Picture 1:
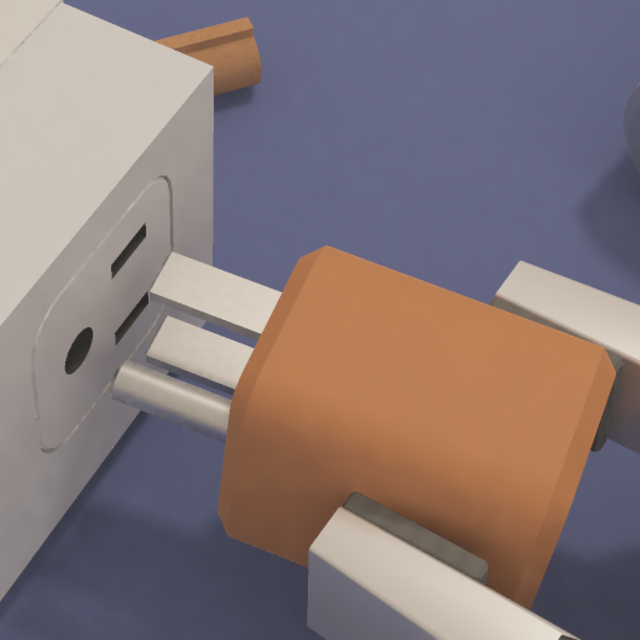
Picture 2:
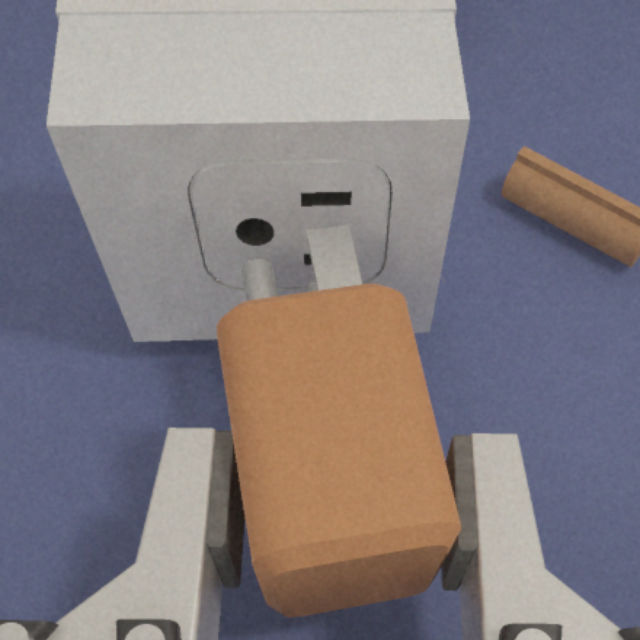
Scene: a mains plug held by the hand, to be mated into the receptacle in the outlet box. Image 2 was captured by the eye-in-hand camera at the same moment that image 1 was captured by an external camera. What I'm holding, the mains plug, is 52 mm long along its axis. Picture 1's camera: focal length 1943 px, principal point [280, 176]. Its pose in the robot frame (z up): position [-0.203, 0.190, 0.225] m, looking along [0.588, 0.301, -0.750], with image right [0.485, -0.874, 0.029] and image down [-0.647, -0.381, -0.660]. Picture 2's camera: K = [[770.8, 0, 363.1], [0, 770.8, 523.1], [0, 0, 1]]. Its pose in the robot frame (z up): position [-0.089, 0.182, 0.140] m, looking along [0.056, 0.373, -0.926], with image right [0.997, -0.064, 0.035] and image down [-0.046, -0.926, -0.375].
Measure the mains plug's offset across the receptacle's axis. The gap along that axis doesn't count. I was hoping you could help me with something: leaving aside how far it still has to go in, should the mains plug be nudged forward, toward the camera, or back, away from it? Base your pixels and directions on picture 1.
forward
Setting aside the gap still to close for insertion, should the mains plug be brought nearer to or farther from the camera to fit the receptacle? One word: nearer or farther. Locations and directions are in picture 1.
nearer
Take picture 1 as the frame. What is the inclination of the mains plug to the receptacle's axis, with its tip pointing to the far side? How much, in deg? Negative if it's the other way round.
-7
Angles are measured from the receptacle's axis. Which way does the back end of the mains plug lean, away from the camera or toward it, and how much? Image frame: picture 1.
Away from the camera, 7 degrees.
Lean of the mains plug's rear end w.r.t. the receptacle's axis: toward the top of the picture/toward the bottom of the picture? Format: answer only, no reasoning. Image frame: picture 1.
up
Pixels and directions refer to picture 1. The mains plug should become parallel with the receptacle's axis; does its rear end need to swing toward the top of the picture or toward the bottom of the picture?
down
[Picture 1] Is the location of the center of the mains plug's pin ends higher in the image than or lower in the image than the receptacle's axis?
lower
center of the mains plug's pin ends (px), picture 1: [137, 339]
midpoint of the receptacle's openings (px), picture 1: [106, 315]
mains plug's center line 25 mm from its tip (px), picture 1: [339, 416]
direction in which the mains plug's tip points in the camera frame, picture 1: [-0.93, -0.34, 0.17]
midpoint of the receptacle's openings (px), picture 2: [293, 231]
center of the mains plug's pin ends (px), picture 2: [294, 260]
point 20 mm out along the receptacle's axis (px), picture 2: [297, 340]
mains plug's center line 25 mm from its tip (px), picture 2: [323, 404]
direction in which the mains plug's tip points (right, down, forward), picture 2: [-0.19, -0.93, 0.30]
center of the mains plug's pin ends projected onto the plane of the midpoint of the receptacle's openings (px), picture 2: [293, 239]
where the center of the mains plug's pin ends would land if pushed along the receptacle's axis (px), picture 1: [107, 324]
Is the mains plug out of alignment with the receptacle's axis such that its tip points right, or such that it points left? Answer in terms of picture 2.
left
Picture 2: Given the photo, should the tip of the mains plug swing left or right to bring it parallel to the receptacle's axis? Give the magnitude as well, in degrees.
right, 8°
